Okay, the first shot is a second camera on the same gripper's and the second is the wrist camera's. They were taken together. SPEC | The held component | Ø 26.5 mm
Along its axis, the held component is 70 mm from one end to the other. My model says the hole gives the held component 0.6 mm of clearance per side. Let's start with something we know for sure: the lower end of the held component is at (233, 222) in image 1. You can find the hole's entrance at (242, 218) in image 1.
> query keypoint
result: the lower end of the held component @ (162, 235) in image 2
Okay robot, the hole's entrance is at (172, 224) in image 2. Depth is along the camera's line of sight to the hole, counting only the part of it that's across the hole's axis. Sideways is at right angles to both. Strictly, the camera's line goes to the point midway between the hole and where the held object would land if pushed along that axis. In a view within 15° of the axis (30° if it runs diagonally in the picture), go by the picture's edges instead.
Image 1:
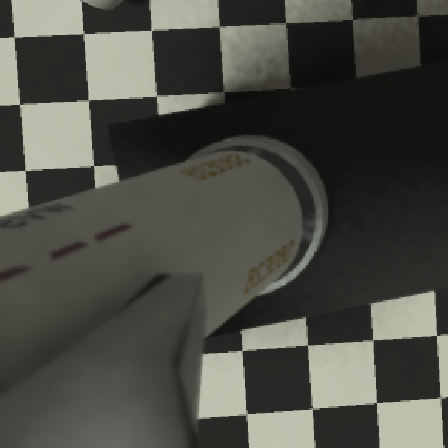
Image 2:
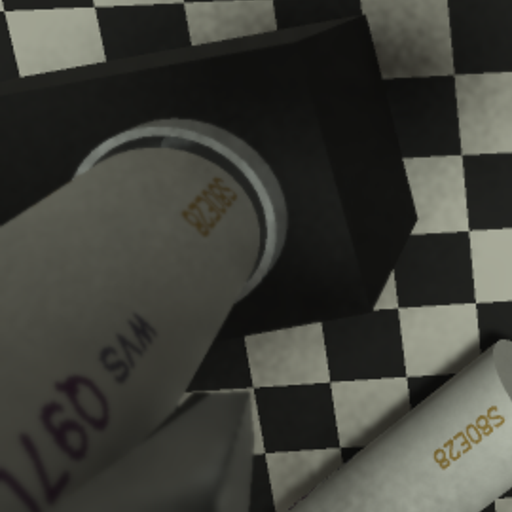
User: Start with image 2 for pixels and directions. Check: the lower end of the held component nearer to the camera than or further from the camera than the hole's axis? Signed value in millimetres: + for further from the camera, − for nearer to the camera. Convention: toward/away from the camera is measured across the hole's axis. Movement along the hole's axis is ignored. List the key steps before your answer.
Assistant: Image 2: leading end at (162, 235), hole at (172, 224)
Image 1: leading end at (233, 222), hole at (242, 218)
Let g be the gap along the axis, d the offset away from image 2's camera, and s the offset downward in image 2
s ≈ 0.4 mm
In image 2 it looks 1.9 mm out along the axis: 0.52 g + 0.85 d = 1.9
In image 1 it looks 1.6 mm out along the axis: 0.38 g - 0.93 d = 1.6
Solving: g = 3.9 mm, d = -0.1 mm
So: -0.1
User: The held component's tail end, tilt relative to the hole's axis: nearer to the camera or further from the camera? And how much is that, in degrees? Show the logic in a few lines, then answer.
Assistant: If it were straight, the held component would be seen about 32° from end-on
It's seen about 26° from end-on
Its tail end leans 32 - 26 = 6° nearer to the camera, so its leading end points further from the camera
So: 6° nearer
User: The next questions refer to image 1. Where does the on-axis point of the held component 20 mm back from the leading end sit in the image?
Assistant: (169, 256)
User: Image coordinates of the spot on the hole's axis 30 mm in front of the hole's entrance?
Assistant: (172, 269)
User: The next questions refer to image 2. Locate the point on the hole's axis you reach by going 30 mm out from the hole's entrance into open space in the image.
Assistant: (49, 316)
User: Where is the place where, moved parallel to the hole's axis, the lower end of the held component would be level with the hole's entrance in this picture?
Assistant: (175, 226)
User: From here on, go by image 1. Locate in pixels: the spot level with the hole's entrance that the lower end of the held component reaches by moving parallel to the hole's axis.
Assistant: (240, 217)
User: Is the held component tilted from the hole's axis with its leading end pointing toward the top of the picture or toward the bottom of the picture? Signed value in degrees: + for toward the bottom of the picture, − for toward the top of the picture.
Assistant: 0
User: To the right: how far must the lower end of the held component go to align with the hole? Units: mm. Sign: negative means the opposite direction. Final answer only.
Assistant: 0.4
